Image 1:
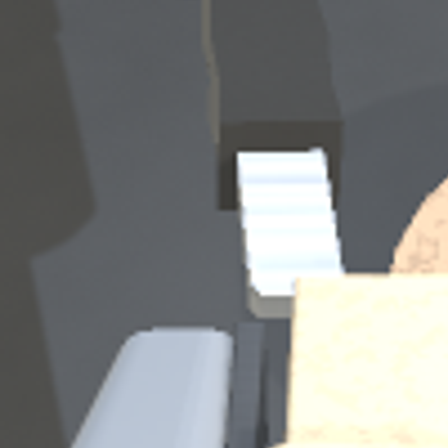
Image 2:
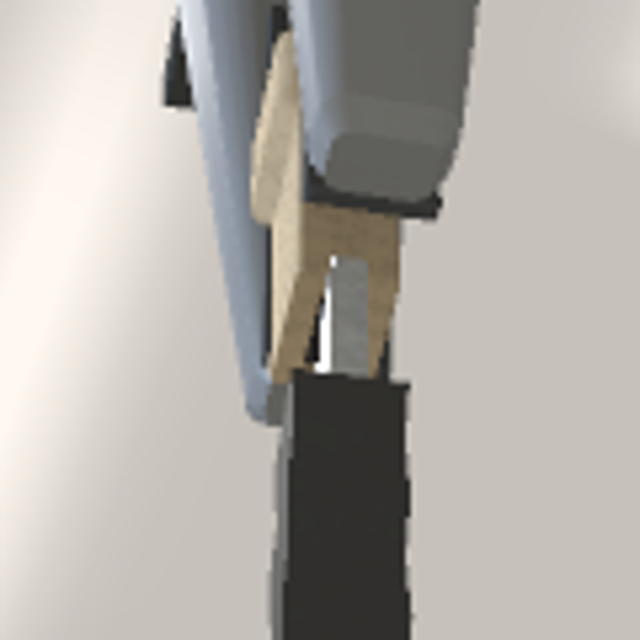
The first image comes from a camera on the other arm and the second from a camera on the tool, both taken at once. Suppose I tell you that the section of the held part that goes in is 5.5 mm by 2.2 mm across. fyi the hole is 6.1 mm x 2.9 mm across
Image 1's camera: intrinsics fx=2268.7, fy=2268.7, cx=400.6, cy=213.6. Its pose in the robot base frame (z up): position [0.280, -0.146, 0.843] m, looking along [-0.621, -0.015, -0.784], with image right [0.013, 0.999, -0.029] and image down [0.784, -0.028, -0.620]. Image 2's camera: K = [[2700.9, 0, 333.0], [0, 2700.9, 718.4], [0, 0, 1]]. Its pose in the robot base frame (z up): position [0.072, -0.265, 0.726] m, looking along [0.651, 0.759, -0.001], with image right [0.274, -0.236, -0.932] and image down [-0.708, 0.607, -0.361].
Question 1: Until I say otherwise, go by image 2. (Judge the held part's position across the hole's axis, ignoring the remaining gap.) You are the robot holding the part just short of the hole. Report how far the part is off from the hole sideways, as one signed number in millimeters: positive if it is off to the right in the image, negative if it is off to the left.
+1 mm
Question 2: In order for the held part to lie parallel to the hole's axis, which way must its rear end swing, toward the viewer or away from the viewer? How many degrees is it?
7 deg away
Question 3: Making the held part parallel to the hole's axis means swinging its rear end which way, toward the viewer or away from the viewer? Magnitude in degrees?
7 deg away
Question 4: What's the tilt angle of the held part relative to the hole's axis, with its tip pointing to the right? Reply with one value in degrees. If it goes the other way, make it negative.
1
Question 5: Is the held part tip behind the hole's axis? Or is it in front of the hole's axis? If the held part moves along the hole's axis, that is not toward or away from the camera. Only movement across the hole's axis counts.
In front
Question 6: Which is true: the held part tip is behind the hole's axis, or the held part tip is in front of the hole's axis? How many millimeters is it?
5 mm in front
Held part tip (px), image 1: (298, 306)
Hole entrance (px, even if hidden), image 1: (379, 320)
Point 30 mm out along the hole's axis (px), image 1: (380, 56)
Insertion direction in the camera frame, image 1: [0.00, 0.58, -0.82]
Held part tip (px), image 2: (343, 287)
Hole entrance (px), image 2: (334, 334)
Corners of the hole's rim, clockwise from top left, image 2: (321, 295), (365, 302), (346, 371), (302, 365)
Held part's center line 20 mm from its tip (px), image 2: (339, 492)
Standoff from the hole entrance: 1 mm
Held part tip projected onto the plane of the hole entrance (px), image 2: (343, 277)
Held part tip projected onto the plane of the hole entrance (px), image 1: (297, 315)
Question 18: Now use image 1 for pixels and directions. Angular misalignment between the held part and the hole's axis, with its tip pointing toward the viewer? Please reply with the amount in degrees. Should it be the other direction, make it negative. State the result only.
-2
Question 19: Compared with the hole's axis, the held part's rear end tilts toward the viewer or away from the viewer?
Toward
